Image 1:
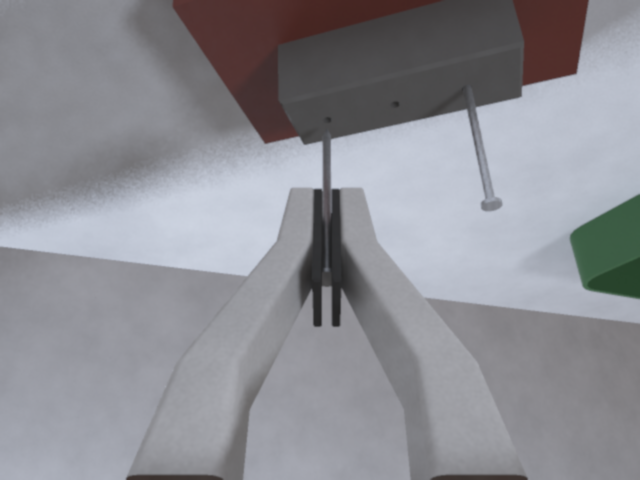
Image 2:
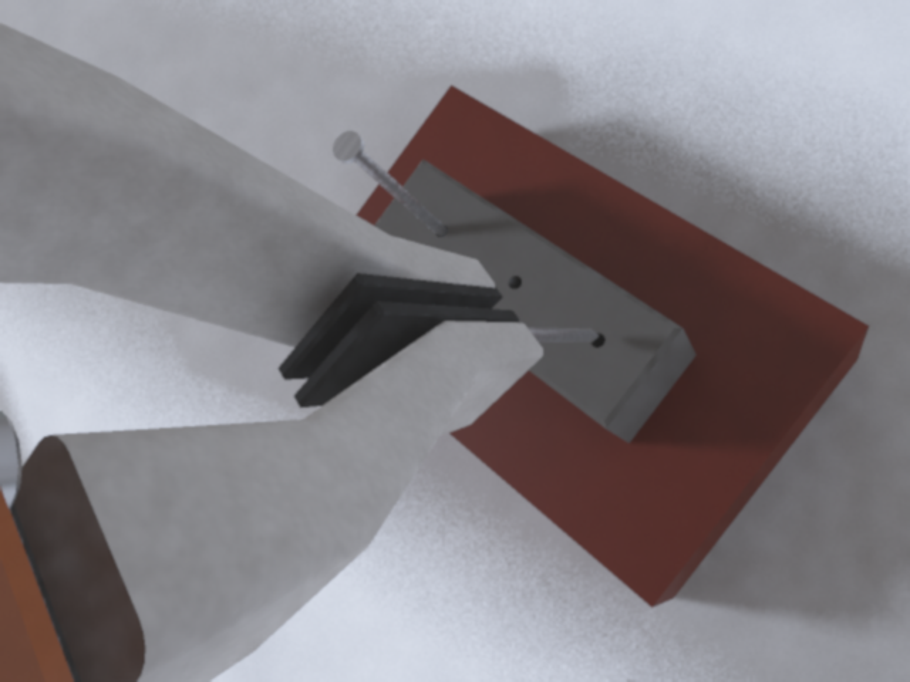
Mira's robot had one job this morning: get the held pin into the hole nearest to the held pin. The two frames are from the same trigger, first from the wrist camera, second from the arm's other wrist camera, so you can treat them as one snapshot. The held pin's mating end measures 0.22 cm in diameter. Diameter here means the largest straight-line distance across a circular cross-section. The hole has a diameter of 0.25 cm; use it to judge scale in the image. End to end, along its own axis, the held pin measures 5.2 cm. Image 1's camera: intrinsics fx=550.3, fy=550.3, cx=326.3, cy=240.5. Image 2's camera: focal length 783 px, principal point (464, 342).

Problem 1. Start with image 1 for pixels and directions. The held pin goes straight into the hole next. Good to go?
No. Tilt the held pin's tail end 2° right and 18° to the far side, pivoting on its leading end. Move the held pin 1 mm to the near side. Then push it straight in.
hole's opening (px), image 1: (327, 120)
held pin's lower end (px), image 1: (326, 129)
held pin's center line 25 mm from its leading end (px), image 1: (326, 190)
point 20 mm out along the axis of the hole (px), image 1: (331, 183)
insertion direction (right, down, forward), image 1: [-0.05, -0.90, 0.44]
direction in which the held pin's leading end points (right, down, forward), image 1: [0.00, -0.72, 0.69]
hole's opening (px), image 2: (597, 340)
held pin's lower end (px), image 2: (597, 335)
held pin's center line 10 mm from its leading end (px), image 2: (569, 335)
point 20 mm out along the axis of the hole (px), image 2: (566, 306)
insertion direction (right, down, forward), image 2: [0.38, 0.23, 0.90]
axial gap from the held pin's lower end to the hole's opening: 3 mm
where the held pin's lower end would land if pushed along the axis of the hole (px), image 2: (601, 339)
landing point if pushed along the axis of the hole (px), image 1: (326, 121)

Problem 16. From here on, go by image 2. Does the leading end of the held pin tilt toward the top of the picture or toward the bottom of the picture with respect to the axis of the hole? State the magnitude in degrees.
12° up
